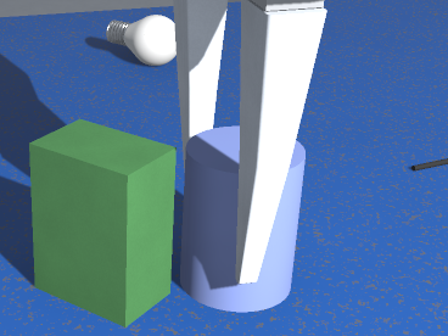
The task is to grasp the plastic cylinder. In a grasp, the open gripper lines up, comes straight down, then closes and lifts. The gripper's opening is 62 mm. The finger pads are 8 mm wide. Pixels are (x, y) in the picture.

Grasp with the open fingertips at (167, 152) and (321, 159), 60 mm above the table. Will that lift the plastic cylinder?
Yes.
